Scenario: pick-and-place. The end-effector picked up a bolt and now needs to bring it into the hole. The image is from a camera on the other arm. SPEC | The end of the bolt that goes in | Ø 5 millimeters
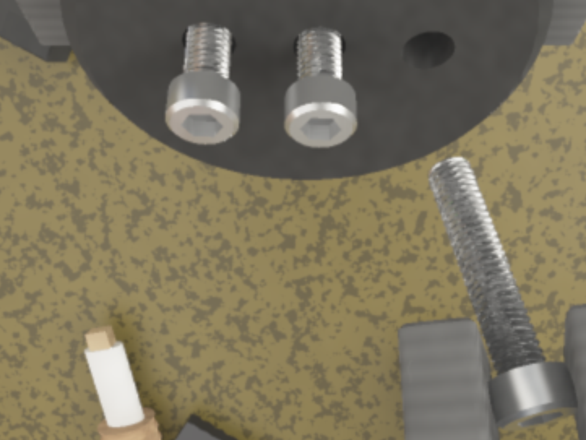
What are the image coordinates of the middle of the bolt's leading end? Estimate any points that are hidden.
(448, 169)
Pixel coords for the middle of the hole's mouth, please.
(428, 50)
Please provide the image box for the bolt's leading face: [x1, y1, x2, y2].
[427, 156, 468, 182]
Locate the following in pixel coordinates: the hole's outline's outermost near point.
(425, 32)
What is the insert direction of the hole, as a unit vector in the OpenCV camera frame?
[0.00, -0.90, 0.43]
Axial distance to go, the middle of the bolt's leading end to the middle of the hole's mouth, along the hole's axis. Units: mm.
13.3 mm
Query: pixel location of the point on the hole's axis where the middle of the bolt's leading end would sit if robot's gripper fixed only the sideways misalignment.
(438, 146)
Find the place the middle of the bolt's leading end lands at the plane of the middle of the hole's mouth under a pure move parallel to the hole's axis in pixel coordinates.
(437, 77)
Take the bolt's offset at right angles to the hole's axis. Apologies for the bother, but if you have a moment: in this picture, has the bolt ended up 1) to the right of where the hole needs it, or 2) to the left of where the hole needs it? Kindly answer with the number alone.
1
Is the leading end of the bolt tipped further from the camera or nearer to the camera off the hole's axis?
further
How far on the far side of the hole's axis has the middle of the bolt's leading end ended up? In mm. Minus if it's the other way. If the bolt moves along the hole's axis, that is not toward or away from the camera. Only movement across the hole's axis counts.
5.0
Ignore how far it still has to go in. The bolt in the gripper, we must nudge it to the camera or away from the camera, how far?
To the camera, 5.0 mm.
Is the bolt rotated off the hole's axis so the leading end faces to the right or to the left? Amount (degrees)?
left, 11°
